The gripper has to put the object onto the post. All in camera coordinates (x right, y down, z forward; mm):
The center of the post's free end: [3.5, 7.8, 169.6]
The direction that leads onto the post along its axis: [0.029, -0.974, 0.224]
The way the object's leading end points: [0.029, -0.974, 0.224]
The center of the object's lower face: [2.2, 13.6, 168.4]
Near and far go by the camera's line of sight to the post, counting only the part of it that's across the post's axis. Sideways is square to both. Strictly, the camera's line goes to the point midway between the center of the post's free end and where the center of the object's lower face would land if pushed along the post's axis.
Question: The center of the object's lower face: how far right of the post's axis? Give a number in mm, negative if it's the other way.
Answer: -1.1

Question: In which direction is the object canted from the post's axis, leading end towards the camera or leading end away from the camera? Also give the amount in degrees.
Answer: 0°

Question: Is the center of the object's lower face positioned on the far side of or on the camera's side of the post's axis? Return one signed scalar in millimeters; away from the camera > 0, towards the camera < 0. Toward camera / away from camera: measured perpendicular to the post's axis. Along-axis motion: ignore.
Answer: 0.1
